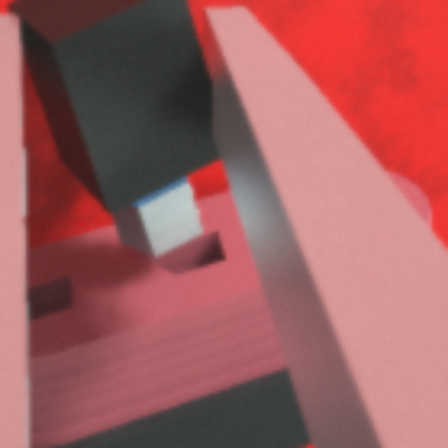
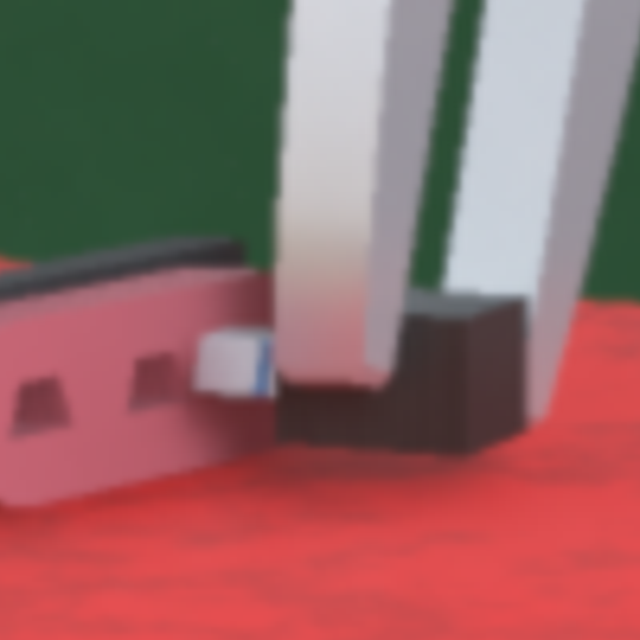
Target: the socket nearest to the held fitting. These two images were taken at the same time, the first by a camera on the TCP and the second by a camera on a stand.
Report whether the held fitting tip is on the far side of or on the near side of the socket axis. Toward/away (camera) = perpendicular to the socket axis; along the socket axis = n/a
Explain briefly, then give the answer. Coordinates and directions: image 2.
Image 2: tip at x=213, y=357, socket at x=156, y=381
Image 1: tip at x=169, y=235, socket at x=189, y=254
Let g be the gap along the axis, d the offset away from image 2's camera, and s the offset downward in image 2
s ≈ -3.1 mm
In image 2 it looks 6.4 mm out along the axis: 0.79 g + 0.61 d = 6.4
In image 1 it looks -2.4 mm across the axis (right is positive): -0.96 d - 0.26 s = -2.4
Solving: g = 5.5 mm, d = 3.3 mm
Final answer: far side

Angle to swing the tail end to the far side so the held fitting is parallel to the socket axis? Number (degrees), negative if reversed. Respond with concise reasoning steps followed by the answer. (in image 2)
If it were straight, the held fitting would be seen about 53° from end-on
It's seen about 65° from end-on
Its tail end leans 65 - 53 = 12° to the far side, so its tip points to the near side
Final answer: -12

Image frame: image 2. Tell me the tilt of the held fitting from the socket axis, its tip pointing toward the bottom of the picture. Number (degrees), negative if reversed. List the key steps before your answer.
Tip at x=213, y=357
30 mm back along its center line: x=455, y=373
If it were straight, that would be at x=429, y=365
The difference has a component of 7.0 px toward the bottom of the picture
At about 8.74 px/mm, that's 7.0 / 8.74 = 0.8 mm
Its tail end leans asin(0.8 / 30) = 2° that way, so its tip points toward the top of the picture
Final answer: -2
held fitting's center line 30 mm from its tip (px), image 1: x=102, y=30
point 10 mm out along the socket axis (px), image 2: x=225, y=384
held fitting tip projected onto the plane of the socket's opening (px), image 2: x=175, y=356
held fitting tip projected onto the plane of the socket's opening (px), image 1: x=172, y=272

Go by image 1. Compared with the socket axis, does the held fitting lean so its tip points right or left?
right
